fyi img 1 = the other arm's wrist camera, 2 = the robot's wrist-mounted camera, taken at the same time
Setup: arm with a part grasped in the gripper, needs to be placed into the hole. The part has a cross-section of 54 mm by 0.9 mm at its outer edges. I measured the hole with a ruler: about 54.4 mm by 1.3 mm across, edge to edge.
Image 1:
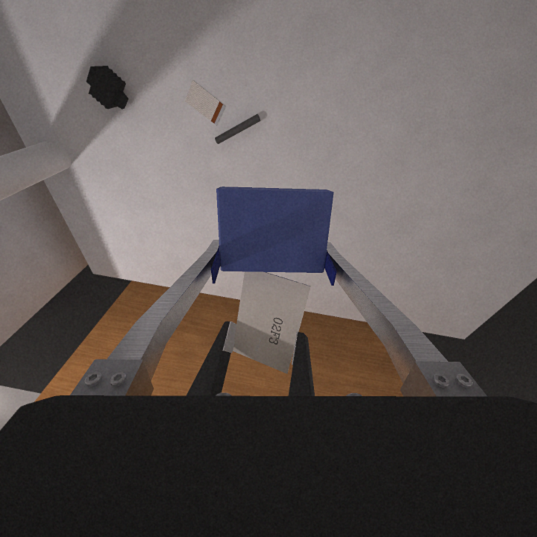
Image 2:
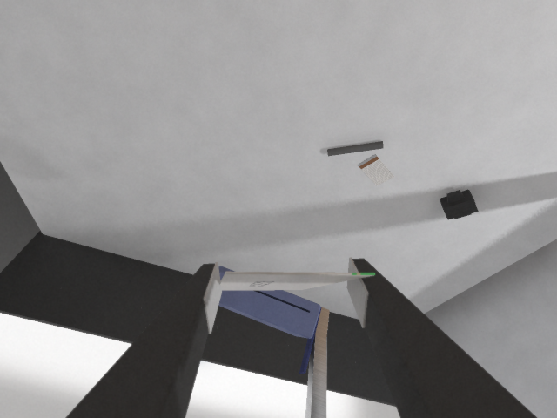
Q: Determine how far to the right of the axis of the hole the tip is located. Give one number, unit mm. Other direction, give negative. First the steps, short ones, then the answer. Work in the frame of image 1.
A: Tip at [277, 275], hole at [267, 264]
Gap along the axis ≈ 9.2 mm
Pushed straight in, it lands at [277, 264]
Its miss has a component of 9.9 px to the right
Scale that way ≈ 1.32 px/mm
Offset = 9.9 / 1.32 = 7.5 mm
=> +7.5

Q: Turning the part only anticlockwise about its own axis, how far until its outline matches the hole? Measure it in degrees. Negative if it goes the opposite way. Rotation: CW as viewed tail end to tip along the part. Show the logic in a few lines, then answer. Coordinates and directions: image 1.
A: Across its tip, its midline runs from [247, 266] to [309, 285]
Matched to the hole, that would run from [244, 270] to [309, 280]
So it's rolled about 22° anticlockwise
=> -22

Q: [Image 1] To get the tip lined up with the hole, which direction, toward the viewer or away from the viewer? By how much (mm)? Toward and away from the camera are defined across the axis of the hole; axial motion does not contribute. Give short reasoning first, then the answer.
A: Tip at [277, 275], hole at [267, 264]
Gap along the axis ≈ 9.2 mm
Pushed straight in, it lands at [277, 264]
Its miss has a component of 0.5 px away from the viewer
Scale that way ≈ 0.48 px/mm
Offset = 0.5 / 0.48 = 1.0 mm
=> Toward, 1.0 mm

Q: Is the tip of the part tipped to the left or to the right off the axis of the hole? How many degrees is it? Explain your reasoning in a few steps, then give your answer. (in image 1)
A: Tip at [277, 275]
50 mm back along its center line: [265, 329]
If it were straight, that would be at [274, 329]
The difference has a component of 8.7 px to the left
At about 1.18 px/mm, that's 8.7 / 1.18 = 7.4 mm
Its tail end leans asin(7.4 / 50) = 9° that way, so its tip points to the right
=> Right, 9°

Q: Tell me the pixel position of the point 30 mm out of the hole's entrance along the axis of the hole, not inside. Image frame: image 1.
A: [266, 299]

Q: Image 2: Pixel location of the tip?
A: [260, 289]

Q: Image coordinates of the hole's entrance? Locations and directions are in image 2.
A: [270, 296]

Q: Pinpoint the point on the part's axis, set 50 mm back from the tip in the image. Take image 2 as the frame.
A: [280, 282]

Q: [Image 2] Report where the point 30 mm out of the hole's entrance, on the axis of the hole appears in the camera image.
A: [274, 290]

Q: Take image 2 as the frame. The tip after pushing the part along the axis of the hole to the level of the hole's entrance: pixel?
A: [260, 291]
